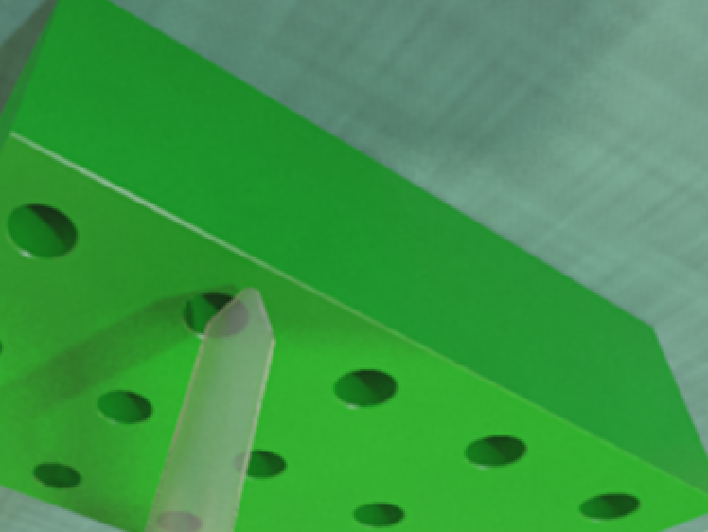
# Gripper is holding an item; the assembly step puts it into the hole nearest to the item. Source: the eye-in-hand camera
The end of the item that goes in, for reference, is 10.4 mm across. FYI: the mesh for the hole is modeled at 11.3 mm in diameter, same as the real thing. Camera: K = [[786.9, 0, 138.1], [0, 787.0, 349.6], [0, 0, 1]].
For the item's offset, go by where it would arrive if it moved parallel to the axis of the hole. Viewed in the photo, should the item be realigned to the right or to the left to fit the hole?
Left

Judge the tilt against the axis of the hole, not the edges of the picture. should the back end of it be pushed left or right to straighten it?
right

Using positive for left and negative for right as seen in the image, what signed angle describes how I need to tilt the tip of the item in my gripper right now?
9°

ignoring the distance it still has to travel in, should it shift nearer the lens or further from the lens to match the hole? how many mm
further from the lens, 9.8 mm

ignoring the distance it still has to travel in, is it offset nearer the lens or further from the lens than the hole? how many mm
nearer the lens, 9.8 mm
